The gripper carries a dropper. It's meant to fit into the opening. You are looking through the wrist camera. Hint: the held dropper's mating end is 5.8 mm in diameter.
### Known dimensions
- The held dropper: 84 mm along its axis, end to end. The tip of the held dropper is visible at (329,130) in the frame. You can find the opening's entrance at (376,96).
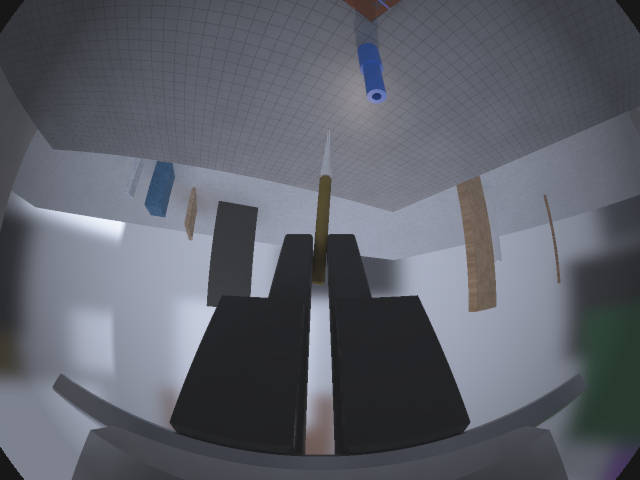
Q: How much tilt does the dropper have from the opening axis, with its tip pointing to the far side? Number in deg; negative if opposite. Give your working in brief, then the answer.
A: If it were straight, the dropper would be seen about 49° from end-on
It's seen about 49° from end-on
Its tail end leans 49 - 49 = 0°
Final answer: 0
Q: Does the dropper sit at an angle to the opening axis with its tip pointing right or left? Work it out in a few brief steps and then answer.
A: Tip at (329,130)
50 mm back along its center line: (323,211)
If it were straight, that would be at (327,212)
The difference has a component of 4.3 px left
At about 2.09 px/mm, that's 4.3 / 2.09 = 2.1 mm
Its tail end leans asin(2.1 / 50) = 2° that way, so its tip points right
Final answer: Right
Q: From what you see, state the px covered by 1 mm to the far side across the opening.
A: 1.1
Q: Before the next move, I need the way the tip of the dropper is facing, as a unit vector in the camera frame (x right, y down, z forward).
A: [0.07, -0.97, 0.25]
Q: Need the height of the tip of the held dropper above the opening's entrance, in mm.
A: 31.3 mm
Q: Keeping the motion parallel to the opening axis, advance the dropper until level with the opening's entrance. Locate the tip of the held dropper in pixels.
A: (329,95)
